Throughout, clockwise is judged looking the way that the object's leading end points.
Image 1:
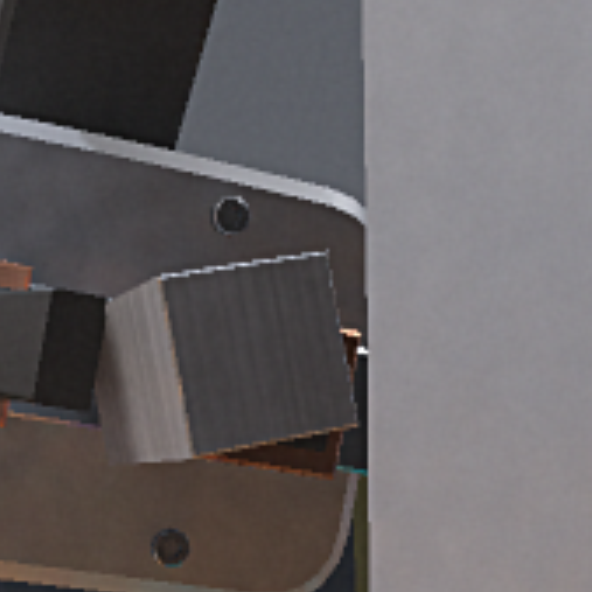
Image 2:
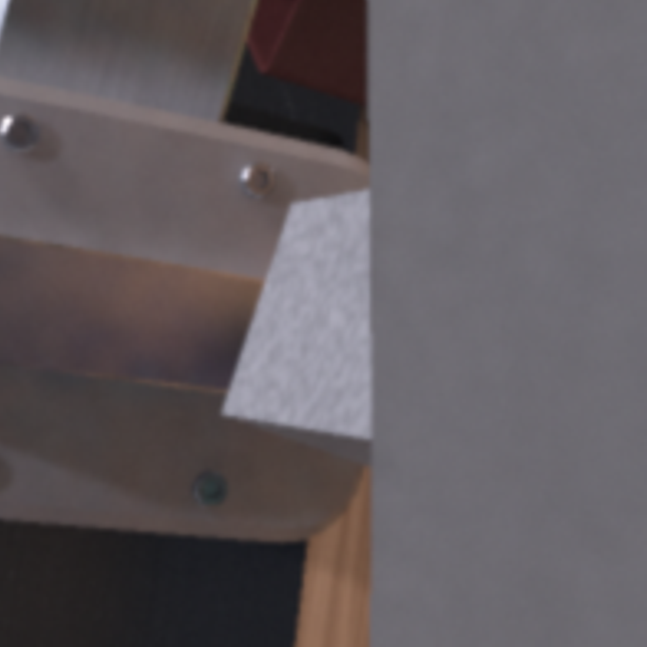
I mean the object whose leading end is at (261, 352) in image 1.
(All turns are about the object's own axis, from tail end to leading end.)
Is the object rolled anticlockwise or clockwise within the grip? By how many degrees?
20° clockwise
